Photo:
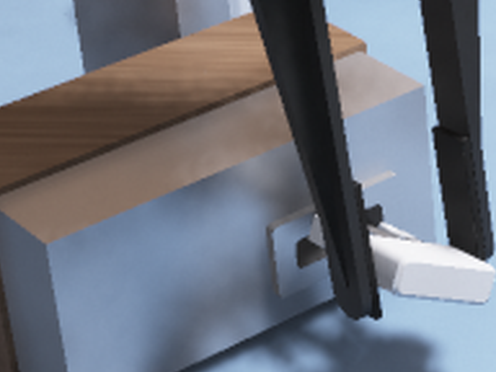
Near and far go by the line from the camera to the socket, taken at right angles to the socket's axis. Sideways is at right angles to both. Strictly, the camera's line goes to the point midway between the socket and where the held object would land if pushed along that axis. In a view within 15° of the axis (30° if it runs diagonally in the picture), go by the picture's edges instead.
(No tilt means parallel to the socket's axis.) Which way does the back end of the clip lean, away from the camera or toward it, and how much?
Toward the camera, 6.1 degrees.
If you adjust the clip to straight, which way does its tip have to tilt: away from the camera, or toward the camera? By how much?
Toward the camera, 6.1 degrees
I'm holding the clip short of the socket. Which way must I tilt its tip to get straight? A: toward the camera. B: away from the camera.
A
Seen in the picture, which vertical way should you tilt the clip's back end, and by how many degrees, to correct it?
Down, 3.4°
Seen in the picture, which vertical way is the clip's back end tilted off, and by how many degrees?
Up, 3.4°
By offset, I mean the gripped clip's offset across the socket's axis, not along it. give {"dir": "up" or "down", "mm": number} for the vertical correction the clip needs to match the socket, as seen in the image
{"dir": "down", "mm": 1.7}
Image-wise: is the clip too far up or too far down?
Too far up
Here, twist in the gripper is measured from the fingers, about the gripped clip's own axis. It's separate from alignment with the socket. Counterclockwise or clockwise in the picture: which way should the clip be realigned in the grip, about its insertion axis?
counterclockwise
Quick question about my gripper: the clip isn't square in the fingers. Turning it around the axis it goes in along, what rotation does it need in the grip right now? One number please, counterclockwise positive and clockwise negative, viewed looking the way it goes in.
28.0°
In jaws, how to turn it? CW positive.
-28.0°
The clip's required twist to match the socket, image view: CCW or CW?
CCW
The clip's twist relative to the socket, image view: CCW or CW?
CW
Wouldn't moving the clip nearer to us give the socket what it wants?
No
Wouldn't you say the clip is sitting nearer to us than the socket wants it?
Yes
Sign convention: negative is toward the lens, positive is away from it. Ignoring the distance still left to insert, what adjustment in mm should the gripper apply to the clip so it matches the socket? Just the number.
2.0
